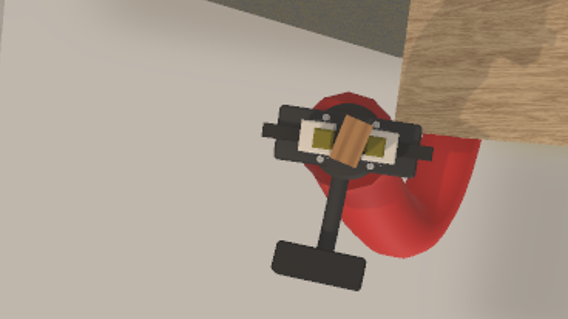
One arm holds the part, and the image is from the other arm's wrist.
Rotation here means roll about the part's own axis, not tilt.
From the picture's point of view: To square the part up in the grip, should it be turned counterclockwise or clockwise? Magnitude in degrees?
14° counterclockwise

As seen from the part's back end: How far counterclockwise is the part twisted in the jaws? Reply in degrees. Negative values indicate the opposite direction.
14

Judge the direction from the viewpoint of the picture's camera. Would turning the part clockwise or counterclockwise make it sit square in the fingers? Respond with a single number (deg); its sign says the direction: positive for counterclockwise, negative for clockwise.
14
